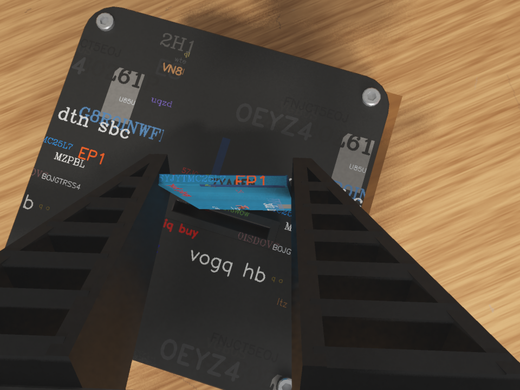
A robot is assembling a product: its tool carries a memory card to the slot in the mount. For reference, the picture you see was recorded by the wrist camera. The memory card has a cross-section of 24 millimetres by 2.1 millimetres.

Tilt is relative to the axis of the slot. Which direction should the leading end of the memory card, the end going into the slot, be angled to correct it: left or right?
left
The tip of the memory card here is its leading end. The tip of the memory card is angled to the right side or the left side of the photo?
It is angled to the right side.
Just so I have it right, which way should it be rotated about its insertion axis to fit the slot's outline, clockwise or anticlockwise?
Clockwise
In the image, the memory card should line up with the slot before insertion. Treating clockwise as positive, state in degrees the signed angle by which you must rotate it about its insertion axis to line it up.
+15°
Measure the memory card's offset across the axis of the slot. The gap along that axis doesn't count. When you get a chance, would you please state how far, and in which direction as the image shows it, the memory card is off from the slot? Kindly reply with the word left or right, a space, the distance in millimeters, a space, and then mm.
right 7 mm
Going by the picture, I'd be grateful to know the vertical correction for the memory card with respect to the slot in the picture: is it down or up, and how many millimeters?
Down, 3 mm
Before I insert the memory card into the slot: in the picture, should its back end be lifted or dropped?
Dropped
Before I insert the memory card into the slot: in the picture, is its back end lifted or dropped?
Lifted
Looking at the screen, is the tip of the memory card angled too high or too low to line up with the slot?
Too low
